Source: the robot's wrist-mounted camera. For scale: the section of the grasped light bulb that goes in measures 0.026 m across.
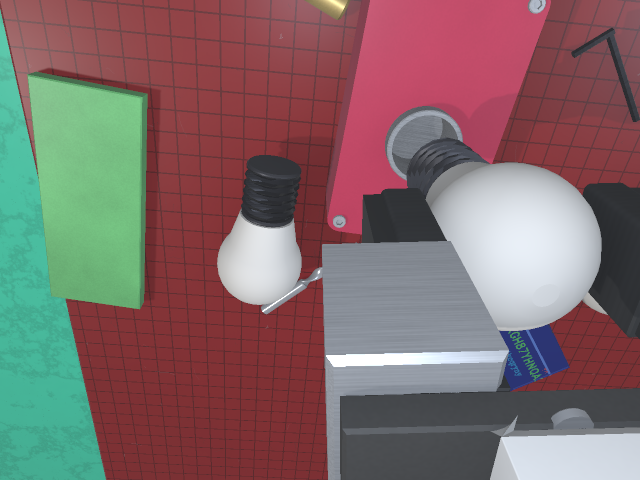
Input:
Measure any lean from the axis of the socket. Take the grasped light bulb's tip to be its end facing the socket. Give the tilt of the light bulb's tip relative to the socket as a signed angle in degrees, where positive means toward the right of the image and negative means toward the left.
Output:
-4°
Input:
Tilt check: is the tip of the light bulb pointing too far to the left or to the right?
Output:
left
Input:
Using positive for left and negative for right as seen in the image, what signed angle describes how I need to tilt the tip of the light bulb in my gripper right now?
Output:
-4°
